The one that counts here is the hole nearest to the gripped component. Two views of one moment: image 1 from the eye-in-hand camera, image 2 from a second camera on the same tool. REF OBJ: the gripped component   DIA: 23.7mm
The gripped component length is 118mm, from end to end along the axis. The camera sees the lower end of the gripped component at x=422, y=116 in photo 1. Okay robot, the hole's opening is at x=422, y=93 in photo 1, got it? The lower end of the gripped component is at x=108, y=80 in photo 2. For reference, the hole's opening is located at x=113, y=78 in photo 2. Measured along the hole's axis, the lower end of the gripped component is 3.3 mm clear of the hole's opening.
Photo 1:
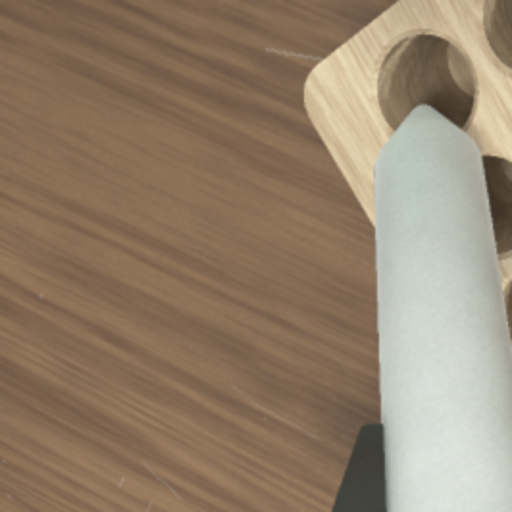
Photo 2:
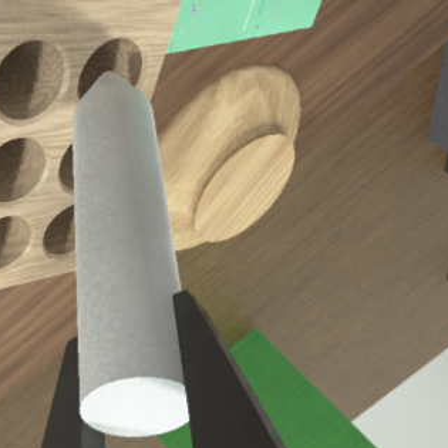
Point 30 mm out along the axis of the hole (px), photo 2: x=169, y=126
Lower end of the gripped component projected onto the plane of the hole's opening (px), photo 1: x=427, y=113
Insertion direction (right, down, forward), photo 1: [0.42, -0.53, 0.74]
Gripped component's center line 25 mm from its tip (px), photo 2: x=113, y=128
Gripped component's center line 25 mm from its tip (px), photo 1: x=429, y=182
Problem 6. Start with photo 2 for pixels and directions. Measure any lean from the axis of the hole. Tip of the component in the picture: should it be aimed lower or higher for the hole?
lower
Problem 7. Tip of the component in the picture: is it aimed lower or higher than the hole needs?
higher
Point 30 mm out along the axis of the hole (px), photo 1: x=371, y=123
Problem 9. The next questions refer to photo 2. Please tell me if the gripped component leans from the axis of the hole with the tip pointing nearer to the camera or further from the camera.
Further
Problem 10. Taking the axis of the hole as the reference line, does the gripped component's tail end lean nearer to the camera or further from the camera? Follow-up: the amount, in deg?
22° nearer
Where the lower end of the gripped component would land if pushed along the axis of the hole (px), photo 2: x=102, y=75
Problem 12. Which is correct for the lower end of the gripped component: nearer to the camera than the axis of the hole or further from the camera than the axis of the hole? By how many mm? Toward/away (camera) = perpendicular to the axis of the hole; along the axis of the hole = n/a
4.5 mm nearer
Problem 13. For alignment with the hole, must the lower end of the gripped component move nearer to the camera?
No
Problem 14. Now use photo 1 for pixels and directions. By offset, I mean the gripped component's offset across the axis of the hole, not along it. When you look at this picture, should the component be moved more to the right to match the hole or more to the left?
left
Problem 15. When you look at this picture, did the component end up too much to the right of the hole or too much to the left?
right
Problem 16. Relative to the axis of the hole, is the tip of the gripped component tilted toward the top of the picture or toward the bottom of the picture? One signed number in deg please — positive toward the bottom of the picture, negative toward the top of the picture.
-18
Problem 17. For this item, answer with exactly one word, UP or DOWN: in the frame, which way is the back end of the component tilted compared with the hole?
DOWN
